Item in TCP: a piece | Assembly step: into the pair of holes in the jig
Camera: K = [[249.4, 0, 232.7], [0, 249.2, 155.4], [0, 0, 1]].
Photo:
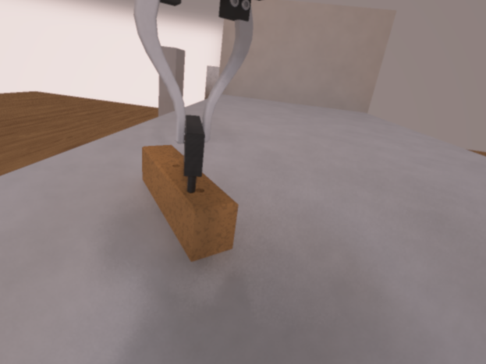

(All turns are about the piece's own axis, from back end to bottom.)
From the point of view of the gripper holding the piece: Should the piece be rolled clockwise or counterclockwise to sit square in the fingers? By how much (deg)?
21° counterclockwise
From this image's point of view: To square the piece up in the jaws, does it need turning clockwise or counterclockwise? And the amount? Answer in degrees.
21° counterclockwise
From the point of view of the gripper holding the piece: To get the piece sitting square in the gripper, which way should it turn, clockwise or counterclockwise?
counterclockwise
